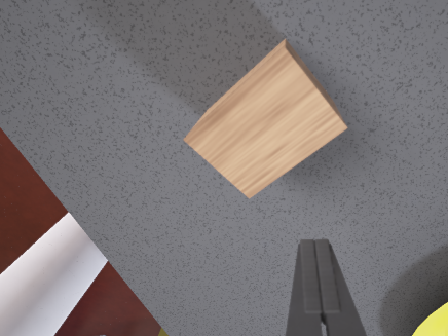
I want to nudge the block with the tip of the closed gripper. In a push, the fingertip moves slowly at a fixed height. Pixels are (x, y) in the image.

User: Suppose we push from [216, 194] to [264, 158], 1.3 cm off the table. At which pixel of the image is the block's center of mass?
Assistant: [267, 117]

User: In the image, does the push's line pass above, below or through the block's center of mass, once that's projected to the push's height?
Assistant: Below it

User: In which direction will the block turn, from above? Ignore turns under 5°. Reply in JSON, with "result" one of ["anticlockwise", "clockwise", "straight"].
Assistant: {"result": "anticlockwise"}
